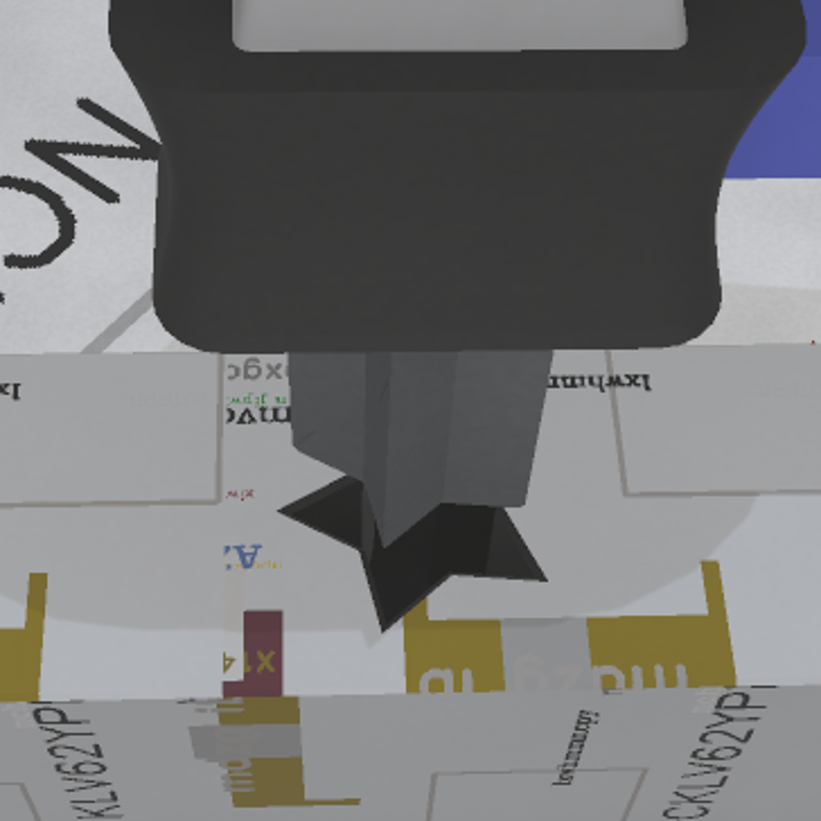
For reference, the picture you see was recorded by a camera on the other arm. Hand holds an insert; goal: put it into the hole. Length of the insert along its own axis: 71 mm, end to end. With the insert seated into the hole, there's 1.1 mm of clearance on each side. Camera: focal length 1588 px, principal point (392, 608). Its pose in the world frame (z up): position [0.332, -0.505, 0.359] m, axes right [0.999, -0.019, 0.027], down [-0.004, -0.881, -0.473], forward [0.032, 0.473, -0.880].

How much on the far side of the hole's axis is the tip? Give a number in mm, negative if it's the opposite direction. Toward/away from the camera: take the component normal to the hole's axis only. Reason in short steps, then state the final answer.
Tip at (417, 450), hole at (423, 508)
Gap along the axis ≈ 19.4 mm
Pushed straight in, it lands at (408, 582)
Its miss has a component of 74.3 px toward the camera
Scale that way ≈ 10.29 px/mm
Offset = 74.3 / 10.29 = 7.2 mm
Final answer: -7.2
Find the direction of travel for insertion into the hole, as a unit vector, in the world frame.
[0.00, 0.00, -1.00]
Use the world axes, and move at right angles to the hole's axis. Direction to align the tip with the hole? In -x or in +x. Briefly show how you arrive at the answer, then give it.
Move right ≈ 0.8 mm, along [1.00, -0.09, 0.00]
Move away from the camera ≈ 7.2 mm, along [0.09, 1.00, 0.00]
x: 0.8 × 1.0 + 7.2 × 0.09 = 1.4 mm
Final answer: +x
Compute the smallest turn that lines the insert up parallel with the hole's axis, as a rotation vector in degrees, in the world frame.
[0, 0, 0]
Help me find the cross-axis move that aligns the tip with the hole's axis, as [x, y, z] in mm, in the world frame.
[1.4, 7.1, 0.0]
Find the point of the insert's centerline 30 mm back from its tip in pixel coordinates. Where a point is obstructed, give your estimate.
(439, 145)
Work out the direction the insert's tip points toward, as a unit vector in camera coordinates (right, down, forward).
[-0.03, 0.47, 0.88]
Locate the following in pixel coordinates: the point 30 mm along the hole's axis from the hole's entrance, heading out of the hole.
(442, 275)
